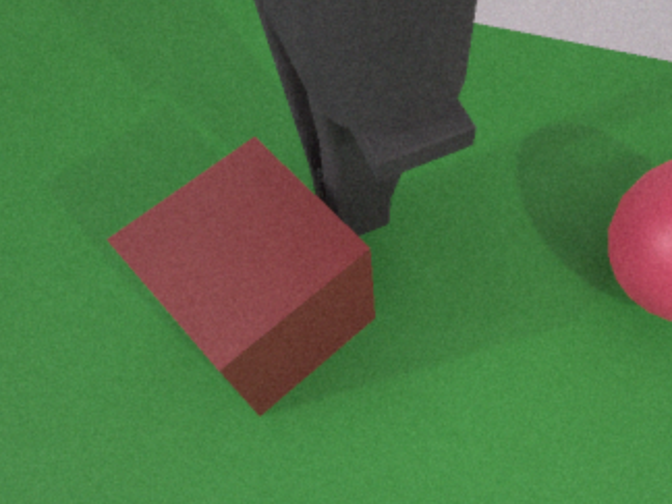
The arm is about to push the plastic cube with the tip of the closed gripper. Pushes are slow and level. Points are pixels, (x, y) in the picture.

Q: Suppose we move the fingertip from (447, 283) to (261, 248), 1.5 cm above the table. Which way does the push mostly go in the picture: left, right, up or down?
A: left

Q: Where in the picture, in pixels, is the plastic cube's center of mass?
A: (257, 283)

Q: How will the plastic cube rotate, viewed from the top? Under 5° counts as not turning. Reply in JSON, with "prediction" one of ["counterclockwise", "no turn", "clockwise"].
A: {"prediction": "counterclockwise"}
